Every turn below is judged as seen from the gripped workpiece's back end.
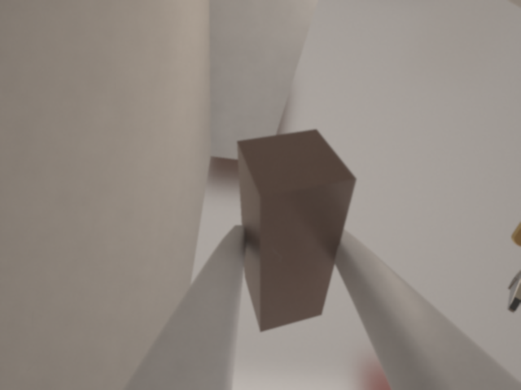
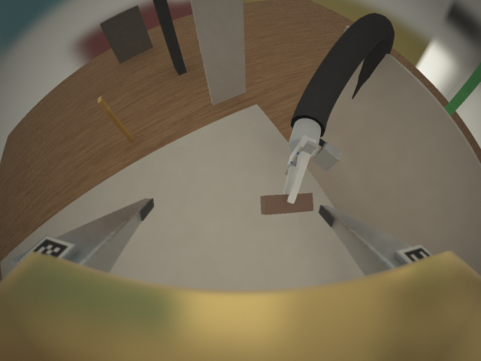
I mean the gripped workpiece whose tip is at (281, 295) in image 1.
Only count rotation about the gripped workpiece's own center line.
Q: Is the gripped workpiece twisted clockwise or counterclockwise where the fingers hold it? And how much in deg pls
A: Counterclockwise, 16°
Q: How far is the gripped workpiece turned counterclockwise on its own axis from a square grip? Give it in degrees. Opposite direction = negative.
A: 16
